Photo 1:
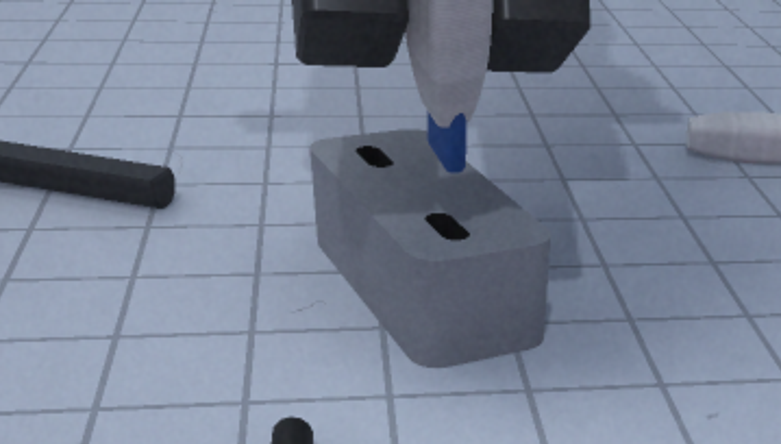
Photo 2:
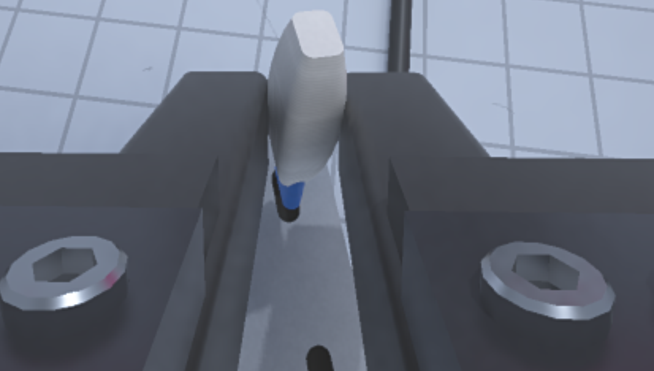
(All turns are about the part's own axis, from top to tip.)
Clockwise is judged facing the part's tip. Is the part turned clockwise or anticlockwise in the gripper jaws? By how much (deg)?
clockwise, 14°
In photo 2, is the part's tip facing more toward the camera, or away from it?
away
